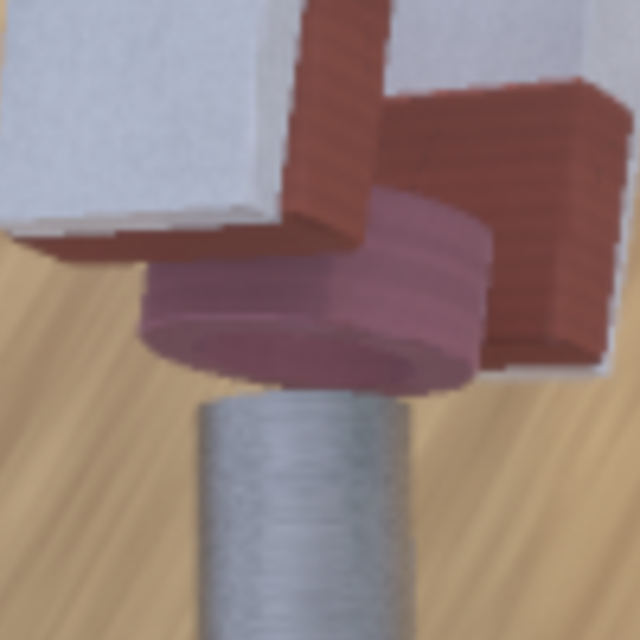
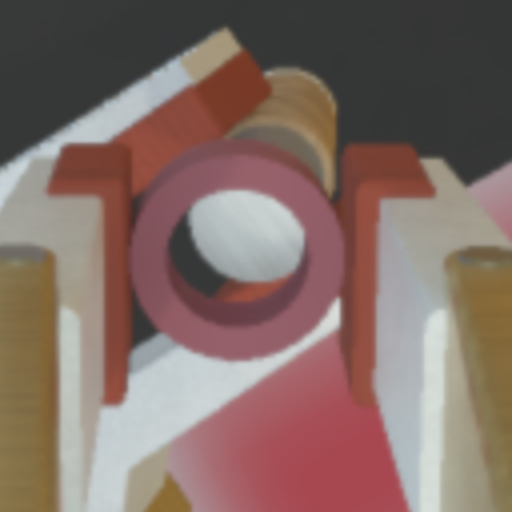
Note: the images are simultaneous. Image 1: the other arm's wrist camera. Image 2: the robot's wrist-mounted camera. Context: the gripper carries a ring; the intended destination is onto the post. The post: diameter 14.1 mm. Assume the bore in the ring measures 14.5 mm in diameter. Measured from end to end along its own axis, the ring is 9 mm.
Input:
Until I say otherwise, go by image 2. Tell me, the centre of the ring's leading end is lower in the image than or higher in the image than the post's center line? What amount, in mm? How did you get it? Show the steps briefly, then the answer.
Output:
Leading end at (235, 237), post at (255, 218)
Gap along the axis ≈ 2.8 mm
Pushed straight on, it lands at (237, 233)
Its miss has a component of 15.0 px down in the image
Scale that way ≈ 9.16 px/mm
Offset = 15.0 / 9.16 = 1.6 mm
Final answer: 1.6 mm lower

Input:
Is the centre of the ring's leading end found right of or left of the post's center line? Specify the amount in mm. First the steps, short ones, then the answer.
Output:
Leading end at (235, 237), post at (255, 218)
Gap along the axis ≈ 2.8 mm
Pushed straight on, it lands at (237, 233)
Its miss has a component of 18.8 px left
Scale that way ≈ 9.33 px/mm
Offset = 18.8 / 9.33 = 2.0 mm
Final answer: 2.0 mm left

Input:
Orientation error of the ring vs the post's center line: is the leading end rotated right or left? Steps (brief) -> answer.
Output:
Leading end at (235, 237)
10 mm back along its center line: (237, 262)
If it were straight, that would be at (229, 253)
The difference has a component of 7.8 px right
At about 9.96 px/mm, that's 7.8 / 9.96 = 0.8 mm
Its rear end leans asin(0.8 / 10) = 5° that way, so its leading end points left
Final answer: left

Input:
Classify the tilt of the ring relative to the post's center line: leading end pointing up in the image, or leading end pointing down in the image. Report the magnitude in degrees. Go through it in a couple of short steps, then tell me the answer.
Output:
Leading end at (235, 237)
10 mm back along its center line: (237, 262)
If it were straight, that would be at (229, 253)
The difference has a component of 9.9 px down in the image
At about 9.76 px/mm, that's 9.9 / 9.76 = 1.0 mm
Its rear end leans asin(1.0 / 10) = 6° that way, so its leading end points up in the image
Final answer: 6 degrees up
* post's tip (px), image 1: (303, 410)
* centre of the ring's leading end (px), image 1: (306, 359)
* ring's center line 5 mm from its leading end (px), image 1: (316, 282)
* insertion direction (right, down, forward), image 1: [0.01, 1.00, -0.05]
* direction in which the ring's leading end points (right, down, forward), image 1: [-0.12, 0.99, -0.05]
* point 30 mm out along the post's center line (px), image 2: (240, 267)
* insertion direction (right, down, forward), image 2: [0.07, -0.11, 0.99]
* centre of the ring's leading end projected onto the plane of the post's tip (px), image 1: (307, 403)
